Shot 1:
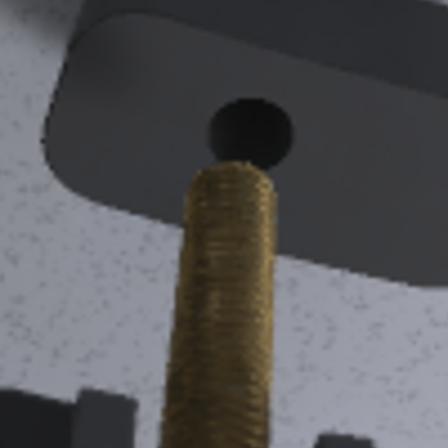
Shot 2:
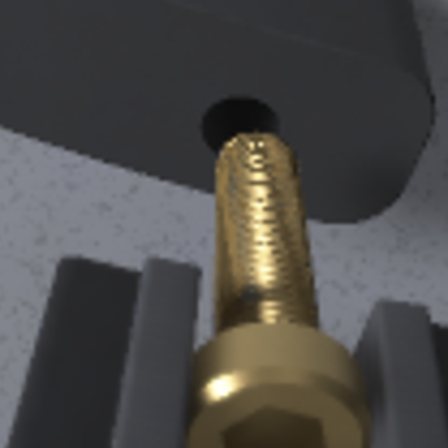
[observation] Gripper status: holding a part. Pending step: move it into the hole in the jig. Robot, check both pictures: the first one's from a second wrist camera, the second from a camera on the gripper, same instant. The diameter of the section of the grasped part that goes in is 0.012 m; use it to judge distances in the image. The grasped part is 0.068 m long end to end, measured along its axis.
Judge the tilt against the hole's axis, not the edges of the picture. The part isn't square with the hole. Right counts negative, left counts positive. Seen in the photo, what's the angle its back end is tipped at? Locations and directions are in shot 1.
3°
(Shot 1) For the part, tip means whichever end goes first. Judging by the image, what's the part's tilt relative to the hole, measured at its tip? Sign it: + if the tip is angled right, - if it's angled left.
3°
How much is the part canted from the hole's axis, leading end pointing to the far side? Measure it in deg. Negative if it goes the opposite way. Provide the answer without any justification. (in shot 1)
-9
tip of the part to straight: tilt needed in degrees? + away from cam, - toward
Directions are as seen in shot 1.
+9°
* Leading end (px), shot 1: (231, 193)
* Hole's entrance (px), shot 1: (250, 135)
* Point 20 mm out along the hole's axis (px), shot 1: (253, 202)
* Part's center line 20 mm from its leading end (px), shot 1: (225, 290)
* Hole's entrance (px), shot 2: (241, 129)
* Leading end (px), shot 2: (257, 166)
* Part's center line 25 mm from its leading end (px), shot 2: (262, 245)
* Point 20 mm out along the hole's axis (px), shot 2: (236, 200)
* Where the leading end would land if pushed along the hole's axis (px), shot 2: (259, 118)
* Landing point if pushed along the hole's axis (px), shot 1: (231, 148)
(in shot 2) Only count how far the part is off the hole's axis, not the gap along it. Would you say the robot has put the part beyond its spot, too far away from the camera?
No
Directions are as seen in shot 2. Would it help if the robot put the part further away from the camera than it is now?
Yes
